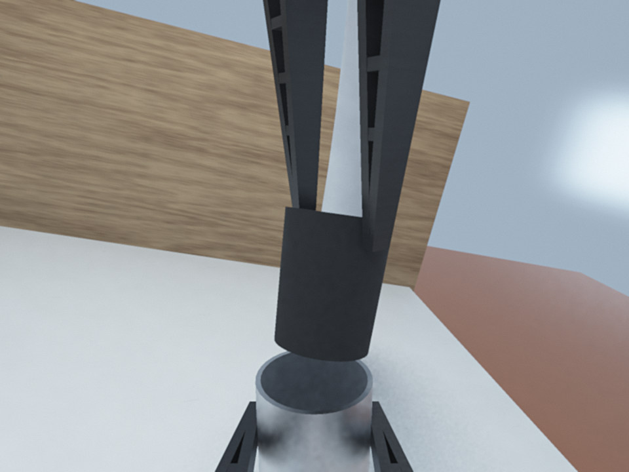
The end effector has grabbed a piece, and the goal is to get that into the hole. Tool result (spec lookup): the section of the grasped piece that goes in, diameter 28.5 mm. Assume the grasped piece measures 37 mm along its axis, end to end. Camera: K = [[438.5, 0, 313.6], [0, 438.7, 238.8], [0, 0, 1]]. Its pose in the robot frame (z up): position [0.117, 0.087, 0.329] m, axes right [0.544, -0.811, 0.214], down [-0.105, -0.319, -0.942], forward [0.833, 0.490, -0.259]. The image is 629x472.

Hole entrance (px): [314, 376]
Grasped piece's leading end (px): [321, 344]
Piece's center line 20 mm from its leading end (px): [331, 274]
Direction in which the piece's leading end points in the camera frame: [-0.14, 0.99, 0.07]
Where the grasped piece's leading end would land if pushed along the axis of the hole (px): [321, 365]
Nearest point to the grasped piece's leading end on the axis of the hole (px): [314, 354]
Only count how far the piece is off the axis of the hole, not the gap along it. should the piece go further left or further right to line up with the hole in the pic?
further left
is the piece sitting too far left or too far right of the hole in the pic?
too far right
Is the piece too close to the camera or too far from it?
Too far
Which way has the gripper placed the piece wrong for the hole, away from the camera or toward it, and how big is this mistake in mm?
Away from the camera, 6 mm.
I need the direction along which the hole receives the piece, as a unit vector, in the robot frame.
[0.12, -0.18, -0.98]
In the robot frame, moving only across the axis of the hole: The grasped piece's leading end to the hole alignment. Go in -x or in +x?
-x
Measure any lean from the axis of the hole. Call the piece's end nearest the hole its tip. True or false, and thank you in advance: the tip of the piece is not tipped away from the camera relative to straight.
True
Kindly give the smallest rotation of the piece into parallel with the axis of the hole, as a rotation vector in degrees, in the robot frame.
[0, -14, 2]
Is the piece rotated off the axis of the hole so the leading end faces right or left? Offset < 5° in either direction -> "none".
Left
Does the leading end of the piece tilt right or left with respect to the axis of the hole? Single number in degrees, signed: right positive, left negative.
-8
